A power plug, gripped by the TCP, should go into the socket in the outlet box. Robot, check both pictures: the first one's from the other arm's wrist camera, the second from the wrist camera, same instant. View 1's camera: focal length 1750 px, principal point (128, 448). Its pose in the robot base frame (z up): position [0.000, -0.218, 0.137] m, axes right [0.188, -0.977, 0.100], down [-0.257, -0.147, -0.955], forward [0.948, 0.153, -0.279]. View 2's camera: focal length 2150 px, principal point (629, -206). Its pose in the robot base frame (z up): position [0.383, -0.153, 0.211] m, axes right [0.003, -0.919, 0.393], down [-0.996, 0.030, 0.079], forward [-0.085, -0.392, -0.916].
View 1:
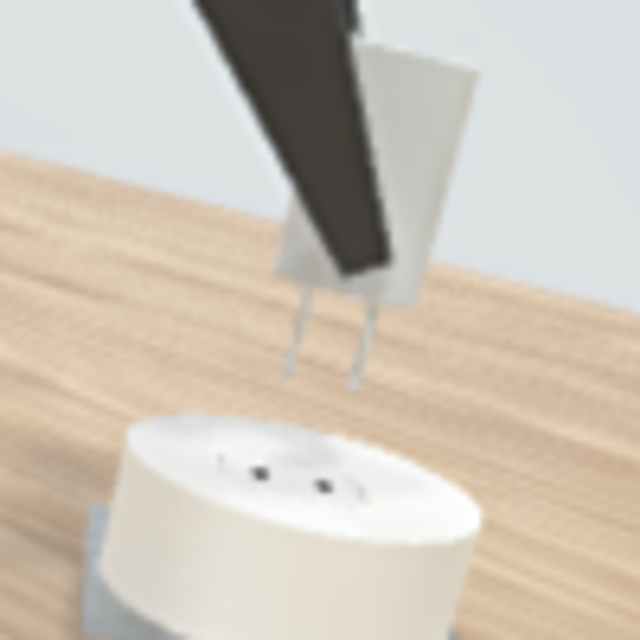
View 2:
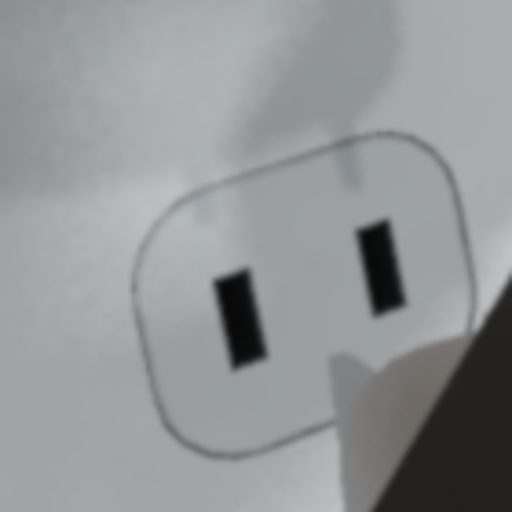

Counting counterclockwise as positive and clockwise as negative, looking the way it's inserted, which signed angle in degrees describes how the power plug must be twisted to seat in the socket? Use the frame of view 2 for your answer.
5.6°
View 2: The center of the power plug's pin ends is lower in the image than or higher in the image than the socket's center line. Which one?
Lower
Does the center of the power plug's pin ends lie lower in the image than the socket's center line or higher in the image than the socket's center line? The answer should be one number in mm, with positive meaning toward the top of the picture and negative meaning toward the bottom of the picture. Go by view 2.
-1
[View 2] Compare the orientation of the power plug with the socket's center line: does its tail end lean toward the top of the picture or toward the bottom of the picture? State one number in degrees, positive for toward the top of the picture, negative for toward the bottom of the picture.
+2.0
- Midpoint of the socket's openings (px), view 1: (291, 479)
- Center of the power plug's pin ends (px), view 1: (319, 381)
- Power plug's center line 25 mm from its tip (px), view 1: (352, 254)
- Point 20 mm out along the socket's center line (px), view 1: (316, 381)
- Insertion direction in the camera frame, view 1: [-0.21, 0.94, 0.27]
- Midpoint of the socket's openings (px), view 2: (312, 293)
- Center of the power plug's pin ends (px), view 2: (418, 371)
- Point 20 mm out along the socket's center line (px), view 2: (407, 361)
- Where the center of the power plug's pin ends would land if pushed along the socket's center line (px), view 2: (320, 301)
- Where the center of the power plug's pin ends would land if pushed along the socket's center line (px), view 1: (294, 481)
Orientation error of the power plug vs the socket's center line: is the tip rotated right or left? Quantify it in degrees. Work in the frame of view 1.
0.5° left
